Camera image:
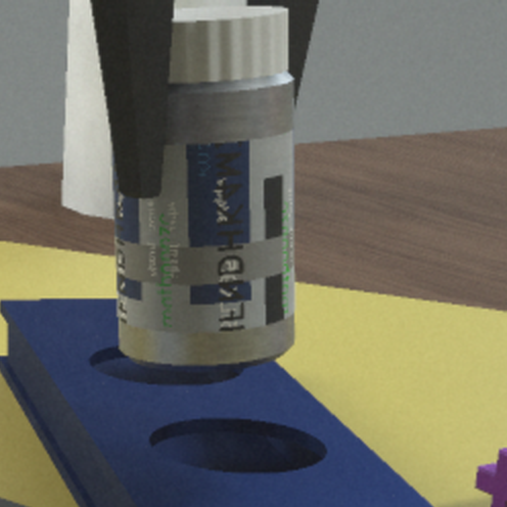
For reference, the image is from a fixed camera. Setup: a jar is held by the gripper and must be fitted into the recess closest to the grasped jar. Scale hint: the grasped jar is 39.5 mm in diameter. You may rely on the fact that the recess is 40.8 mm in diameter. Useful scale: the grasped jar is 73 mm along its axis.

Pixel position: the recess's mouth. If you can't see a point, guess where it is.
(237, 444)
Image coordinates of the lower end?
(206, 351)
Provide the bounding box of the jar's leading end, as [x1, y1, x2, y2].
[129, 332, 285, 371]
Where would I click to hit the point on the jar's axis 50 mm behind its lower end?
(201, 124)
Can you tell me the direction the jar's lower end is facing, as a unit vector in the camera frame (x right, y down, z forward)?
[0.05, 0.93, 0.37]
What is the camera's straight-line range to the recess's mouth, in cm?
42.5 cm
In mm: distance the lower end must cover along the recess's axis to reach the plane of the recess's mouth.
21.0 mm
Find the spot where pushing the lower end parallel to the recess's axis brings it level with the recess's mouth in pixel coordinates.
(200, 440)
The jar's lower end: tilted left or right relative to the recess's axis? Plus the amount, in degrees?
Right, 5 deg
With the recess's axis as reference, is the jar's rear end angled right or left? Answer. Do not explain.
Left
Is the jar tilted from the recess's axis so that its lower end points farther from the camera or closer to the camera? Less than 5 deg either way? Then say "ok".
ok
